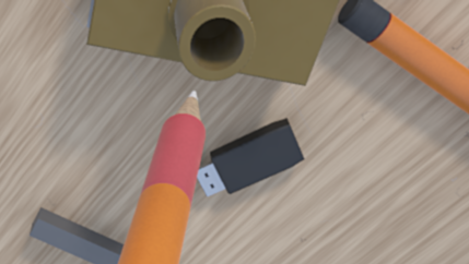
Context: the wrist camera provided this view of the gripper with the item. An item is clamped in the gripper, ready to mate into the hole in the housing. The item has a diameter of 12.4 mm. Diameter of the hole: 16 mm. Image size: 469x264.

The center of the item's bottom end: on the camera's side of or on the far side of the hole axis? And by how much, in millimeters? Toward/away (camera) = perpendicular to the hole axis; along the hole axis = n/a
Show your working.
Leading end at (194, 92), hole at (216, 44)
Gap along the axis ≈ 3.8 mm
Pushed straight in, it lands at (193, 88)
Its miss has a component of 35.4 px away from the camera
Scale that way ≈ 3.15 px/mm
Offset = 35.4 / 3.15 = 11.2 mm
Answer: 11.2 mm to the far side

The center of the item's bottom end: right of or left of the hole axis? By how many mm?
9.5 mm left
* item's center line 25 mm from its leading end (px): (184, 128)
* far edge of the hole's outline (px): (221, 69)
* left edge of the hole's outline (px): (190, 52)
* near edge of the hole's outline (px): (211, 18)
